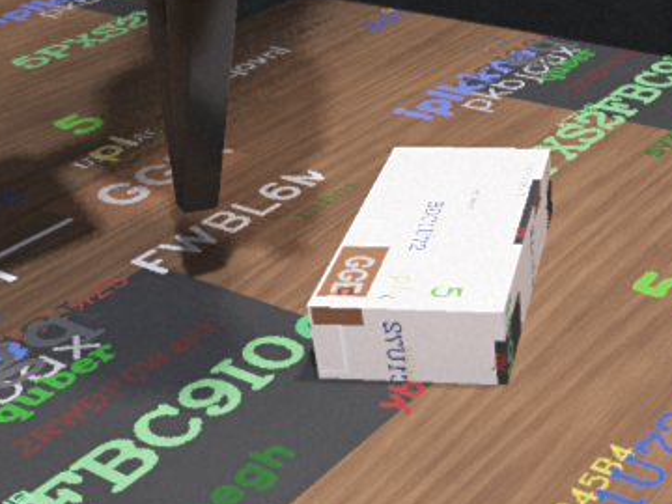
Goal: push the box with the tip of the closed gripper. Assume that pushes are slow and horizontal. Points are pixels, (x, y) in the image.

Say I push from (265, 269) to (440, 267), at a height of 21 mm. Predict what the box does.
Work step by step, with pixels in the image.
In the image, it goes mostly right.
The center of mass is at (445, 252). Projected to the push's height, it's at (443, 230).
The push's line passes below the center of mass.
Pushing right, below the center of mass, turns it counterclockwise.
Answer: It slides, and turns counterclockwise by about 30° (seen from above).
